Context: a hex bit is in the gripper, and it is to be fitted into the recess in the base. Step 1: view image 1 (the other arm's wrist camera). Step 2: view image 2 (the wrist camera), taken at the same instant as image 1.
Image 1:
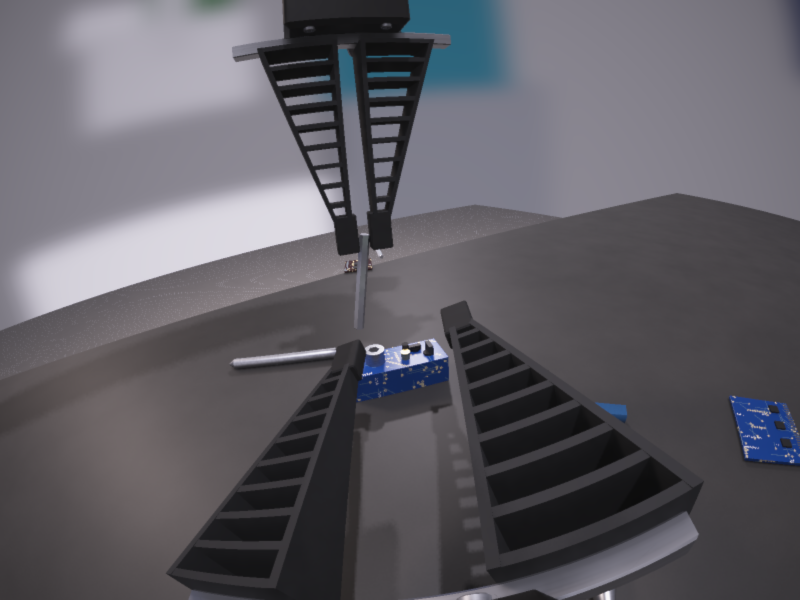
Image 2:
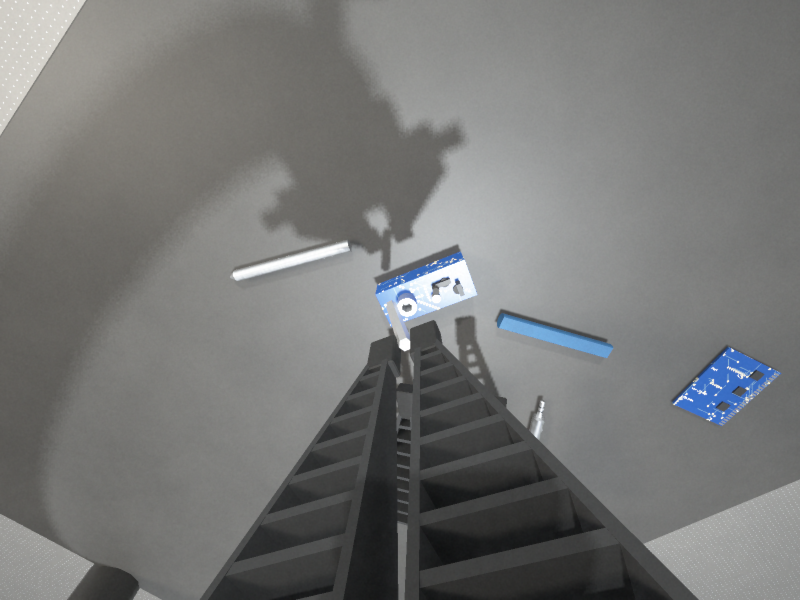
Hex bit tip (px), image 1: x=358, y=328
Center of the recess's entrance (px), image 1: x=373, y=349
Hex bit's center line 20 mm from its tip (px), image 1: x=361, y=292
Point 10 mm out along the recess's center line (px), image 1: x=371, y=332
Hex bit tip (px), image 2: x=390, y=304
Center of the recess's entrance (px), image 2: x=407, y=307
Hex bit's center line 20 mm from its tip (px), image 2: x=395, y=318
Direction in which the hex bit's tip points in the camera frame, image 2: [-0.13, -0.29, 0.95]
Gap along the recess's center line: 9.7 mm
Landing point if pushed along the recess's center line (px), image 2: x=391, y=297
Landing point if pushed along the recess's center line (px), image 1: x=361, y=343
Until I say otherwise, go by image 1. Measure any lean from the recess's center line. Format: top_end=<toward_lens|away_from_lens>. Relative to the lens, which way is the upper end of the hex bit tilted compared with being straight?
top_end=away_from_lens
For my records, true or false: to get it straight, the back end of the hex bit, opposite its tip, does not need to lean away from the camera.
True
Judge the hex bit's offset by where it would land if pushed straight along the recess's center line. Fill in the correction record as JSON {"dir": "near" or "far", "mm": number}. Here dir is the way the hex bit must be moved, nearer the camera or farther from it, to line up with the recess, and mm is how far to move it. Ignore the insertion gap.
{"dir": "near", "mm": 7.9}
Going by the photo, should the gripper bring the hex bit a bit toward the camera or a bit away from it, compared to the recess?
A bit toward the camera, 7.9 mm.
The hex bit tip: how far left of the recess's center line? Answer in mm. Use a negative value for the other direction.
6.3
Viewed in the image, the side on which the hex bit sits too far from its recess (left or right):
Left
